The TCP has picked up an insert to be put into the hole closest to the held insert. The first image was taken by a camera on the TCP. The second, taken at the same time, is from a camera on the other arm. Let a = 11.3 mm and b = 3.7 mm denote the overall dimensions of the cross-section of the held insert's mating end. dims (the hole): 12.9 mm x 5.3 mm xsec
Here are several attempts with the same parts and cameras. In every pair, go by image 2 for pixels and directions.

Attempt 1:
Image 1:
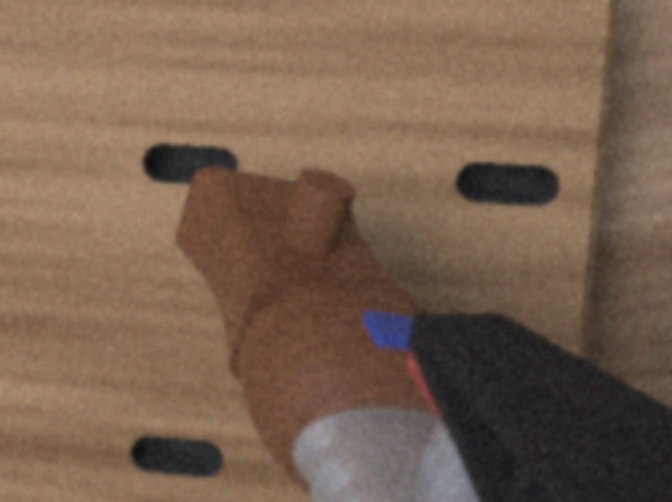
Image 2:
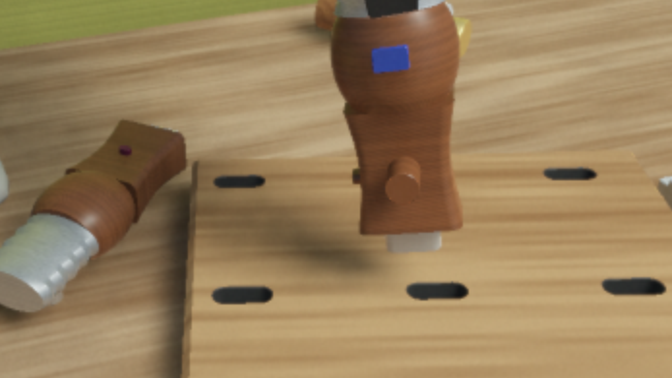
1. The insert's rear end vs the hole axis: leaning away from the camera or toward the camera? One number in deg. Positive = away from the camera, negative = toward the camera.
+7
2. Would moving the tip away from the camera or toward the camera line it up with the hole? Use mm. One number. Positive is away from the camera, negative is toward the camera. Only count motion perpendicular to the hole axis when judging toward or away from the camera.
+1.8
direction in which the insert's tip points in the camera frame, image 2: [0.19, 0.87, 0.46]
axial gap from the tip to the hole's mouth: 12.0 mm

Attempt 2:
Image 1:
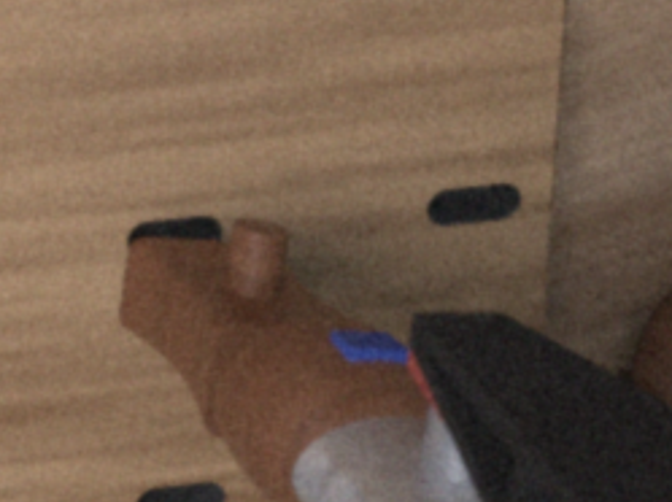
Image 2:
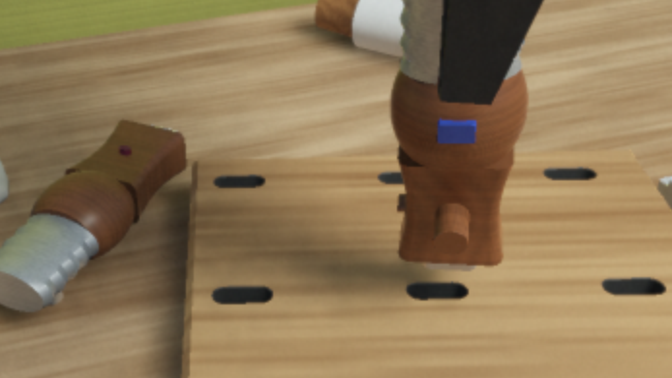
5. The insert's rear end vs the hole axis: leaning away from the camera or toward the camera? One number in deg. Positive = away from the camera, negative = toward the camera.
-10
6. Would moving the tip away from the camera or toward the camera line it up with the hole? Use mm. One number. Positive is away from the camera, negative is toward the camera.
-0.5
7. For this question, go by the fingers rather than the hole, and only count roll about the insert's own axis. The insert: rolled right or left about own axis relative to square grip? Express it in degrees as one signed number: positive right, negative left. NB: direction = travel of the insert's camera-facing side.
-8
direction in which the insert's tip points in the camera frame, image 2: [0.15, 0.68, 0.71]
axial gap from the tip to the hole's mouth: 7.4 mm

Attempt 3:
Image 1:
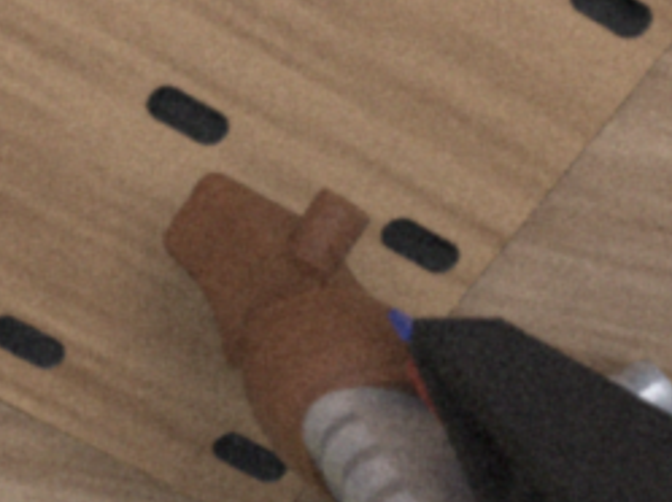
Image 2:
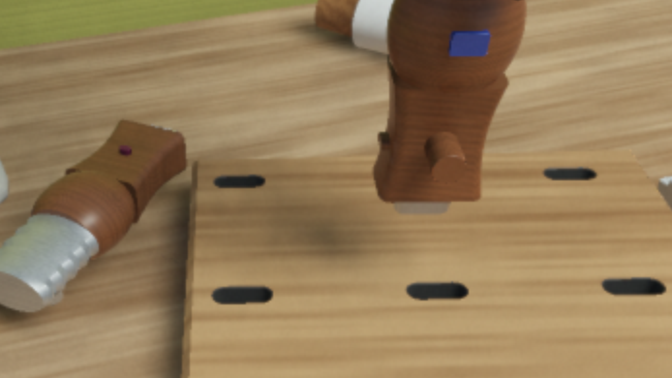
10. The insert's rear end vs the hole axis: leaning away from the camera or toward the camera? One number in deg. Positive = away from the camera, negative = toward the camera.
-5
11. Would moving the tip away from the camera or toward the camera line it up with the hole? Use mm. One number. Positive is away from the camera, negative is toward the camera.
-2.9
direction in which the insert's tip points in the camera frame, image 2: [0.01, 0.74, 0.68]
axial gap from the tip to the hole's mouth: 18.8 mm
